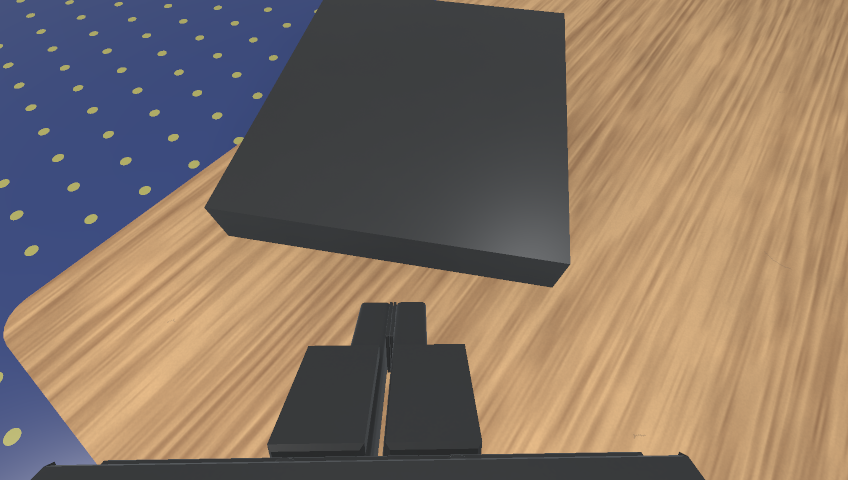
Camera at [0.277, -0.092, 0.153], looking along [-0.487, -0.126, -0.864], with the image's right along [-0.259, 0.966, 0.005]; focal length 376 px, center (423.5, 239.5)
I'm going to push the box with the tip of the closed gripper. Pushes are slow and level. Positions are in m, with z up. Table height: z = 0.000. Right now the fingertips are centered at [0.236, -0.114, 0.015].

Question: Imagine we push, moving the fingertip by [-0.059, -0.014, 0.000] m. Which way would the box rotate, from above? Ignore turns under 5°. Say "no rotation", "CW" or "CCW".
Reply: no rotation
